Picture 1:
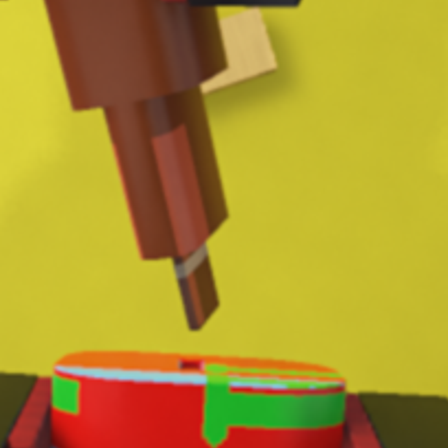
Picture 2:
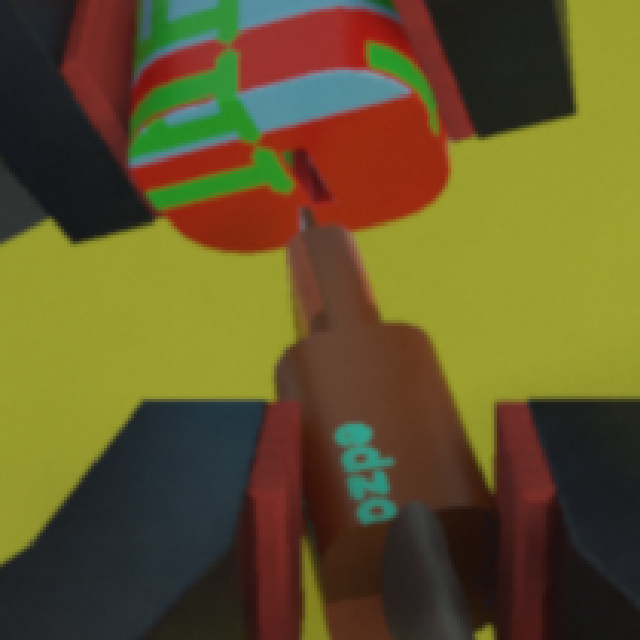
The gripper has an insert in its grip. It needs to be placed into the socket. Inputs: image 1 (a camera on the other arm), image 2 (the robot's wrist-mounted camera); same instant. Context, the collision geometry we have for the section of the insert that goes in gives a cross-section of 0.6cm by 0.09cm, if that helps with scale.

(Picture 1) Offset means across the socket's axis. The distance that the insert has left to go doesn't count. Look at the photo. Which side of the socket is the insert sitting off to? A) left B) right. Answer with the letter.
B
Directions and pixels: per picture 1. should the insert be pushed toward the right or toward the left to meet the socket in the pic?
toward the left
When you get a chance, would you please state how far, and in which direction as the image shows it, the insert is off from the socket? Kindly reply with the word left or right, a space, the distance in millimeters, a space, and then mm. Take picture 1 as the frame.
right 1.0 mm
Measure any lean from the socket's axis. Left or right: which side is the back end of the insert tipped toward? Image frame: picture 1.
Left
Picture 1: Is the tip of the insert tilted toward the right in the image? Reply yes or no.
yes
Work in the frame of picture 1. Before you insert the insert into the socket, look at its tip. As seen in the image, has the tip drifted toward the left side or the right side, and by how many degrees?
The right side, 15.7 degrees
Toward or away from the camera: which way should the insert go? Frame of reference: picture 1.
Toward the camera
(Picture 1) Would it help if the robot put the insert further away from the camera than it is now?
No
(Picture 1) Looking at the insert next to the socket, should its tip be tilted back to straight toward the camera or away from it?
Its tip should be tilted back toward the camera.
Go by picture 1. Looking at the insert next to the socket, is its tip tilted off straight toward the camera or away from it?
Its tip is tilted off away from the camera.
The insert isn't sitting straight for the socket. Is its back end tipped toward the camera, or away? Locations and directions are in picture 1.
Toward
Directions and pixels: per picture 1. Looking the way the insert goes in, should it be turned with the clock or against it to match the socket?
Against it
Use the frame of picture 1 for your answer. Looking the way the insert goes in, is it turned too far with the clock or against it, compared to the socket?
With it
